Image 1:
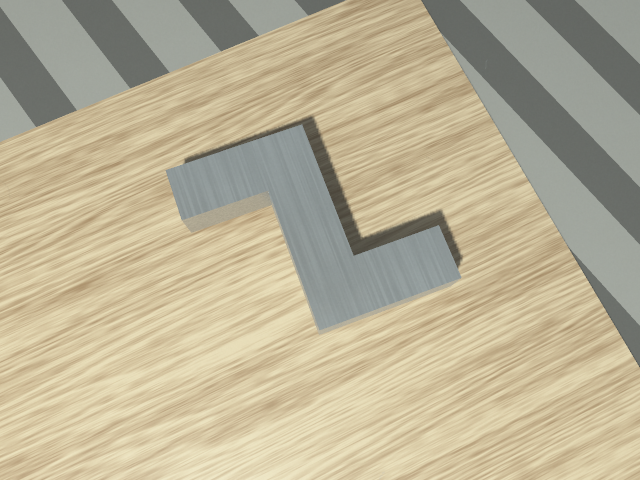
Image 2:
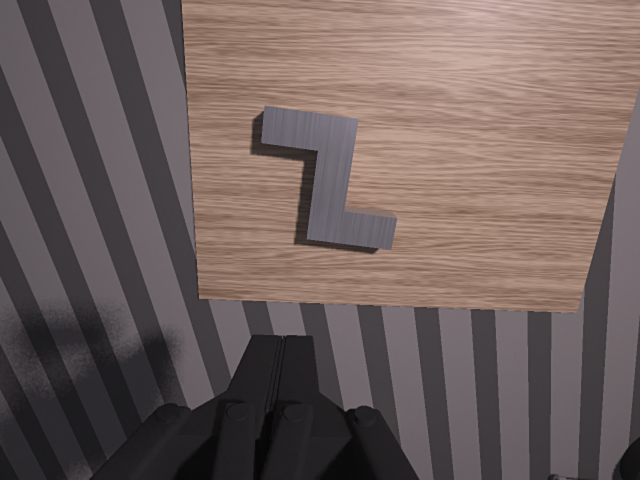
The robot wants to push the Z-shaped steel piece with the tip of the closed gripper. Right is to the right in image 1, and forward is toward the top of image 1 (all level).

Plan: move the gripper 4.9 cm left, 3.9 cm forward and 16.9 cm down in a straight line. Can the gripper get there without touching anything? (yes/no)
yes
